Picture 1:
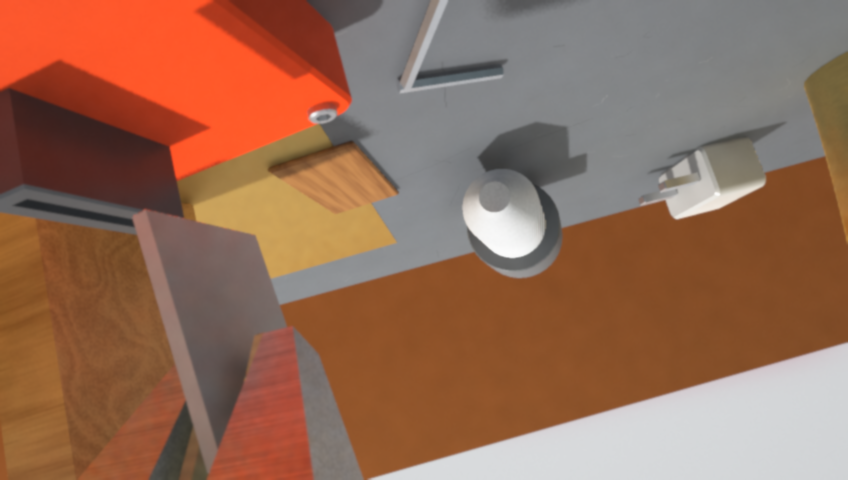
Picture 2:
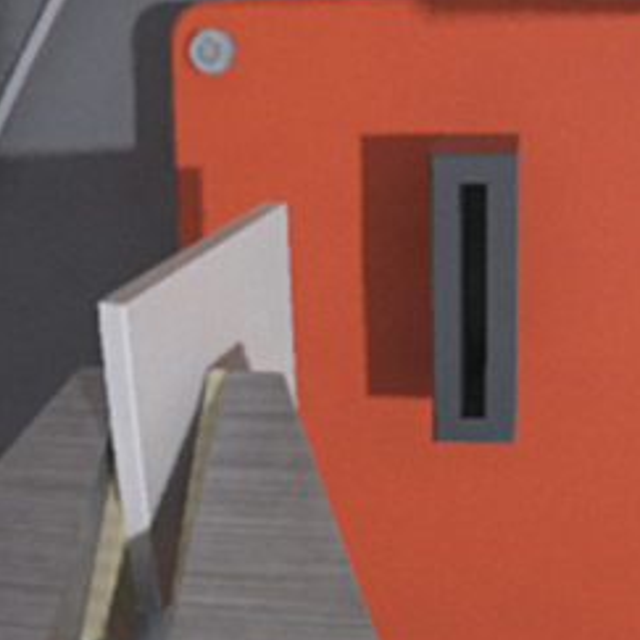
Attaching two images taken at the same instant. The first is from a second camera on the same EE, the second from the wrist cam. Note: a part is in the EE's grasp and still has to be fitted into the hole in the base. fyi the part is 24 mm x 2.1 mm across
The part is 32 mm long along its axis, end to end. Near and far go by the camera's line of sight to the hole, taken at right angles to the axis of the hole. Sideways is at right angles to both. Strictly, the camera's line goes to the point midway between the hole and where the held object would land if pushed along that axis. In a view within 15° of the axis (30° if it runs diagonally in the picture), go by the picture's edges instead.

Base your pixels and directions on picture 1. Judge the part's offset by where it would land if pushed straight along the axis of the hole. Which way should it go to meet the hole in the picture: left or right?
Left
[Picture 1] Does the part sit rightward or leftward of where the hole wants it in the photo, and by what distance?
Rightward, 13.7 mm
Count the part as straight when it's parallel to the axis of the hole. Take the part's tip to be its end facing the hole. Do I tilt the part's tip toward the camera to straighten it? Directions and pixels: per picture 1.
Yes.
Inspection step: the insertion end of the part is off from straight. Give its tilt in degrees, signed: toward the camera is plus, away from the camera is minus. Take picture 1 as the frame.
-5°
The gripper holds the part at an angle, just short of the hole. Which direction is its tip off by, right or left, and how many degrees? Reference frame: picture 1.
Left, 5 degrees
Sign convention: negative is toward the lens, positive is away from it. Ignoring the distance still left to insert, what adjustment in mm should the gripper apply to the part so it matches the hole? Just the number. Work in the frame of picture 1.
11.2
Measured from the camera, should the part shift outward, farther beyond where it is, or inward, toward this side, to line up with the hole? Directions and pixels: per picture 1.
Outward
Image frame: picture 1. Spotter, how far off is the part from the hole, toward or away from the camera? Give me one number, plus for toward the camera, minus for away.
+11.2 mm
